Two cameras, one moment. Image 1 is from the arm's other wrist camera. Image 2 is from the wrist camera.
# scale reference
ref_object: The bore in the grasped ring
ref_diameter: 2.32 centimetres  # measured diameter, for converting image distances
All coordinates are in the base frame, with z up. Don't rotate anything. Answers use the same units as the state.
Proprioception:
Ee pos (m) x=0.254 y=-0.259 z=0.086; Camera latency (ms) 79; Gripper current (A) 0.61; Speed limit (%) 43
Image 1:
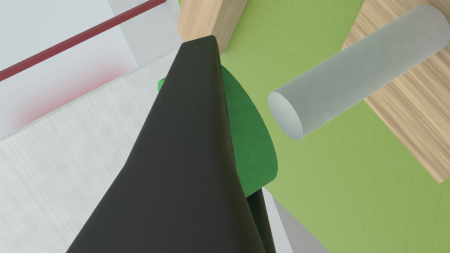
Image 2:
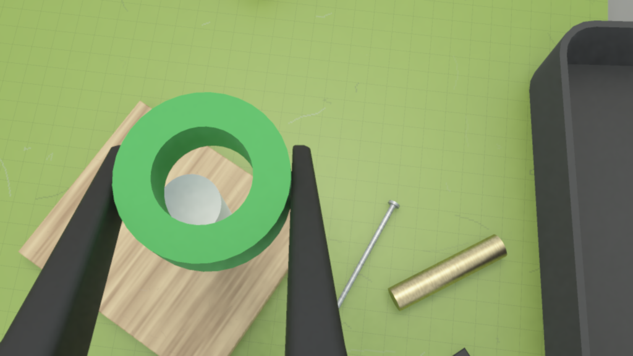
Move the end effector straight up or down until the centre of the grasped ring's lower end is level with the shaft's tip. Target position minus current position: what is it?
x=0.000 y=0.000 z=-0.016
